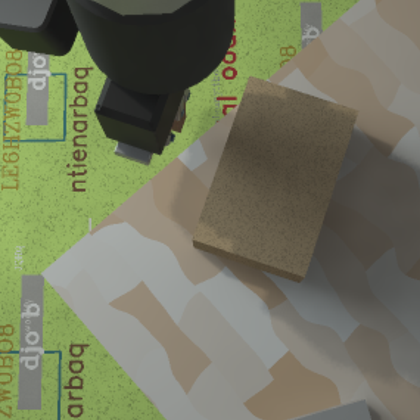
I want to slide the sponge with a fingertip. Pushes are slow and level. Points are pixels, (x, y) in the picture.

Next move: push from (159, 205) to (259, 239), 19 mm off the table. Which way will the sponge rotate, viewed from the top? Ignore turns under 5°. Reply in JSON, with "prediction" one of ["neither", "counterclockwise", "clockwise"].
{"prediction": "counterclockwise"}
